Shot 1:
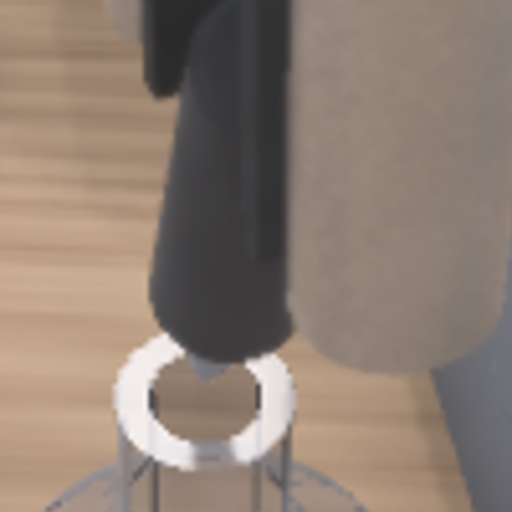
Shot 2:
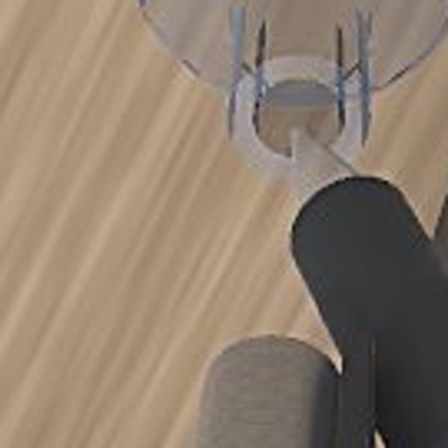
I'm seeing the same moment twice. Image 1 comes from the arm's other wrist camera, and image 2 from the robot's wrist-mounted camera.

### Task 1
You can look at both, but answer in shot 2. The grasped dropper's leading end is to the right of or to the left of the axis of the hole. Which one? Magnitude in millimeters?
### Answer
0.0 mm
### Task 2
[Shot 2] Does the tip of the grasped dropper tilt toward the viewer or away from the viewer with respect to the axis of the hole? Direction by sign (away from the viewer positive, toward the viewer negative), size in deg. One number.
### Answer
-1
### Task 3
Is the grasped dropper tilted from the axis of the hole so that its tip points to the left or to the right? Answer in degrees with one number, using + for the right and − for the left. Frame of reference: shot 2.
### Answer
-17
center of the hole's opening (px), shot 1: x=205, y=396
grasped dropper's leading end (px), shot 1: x=206, y=371
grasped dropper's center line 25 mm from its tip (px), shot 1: x=238, y=249
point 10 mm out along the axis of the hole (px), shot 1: x=205, y=323
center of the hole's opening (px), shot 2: x=298, y=118
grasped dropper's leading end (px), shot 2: x=298, y=134
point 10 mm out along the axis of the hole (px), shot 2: x=298, y=170
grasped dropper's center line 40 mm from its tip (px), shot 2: x=432, y=380
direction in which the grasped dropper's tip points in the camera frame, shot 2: [-0.35, -0.38, 0.86]
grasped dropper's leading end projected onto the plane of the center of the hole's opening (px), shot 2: x=298, y=117
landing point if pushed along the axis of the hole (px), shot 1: x=206, y=395
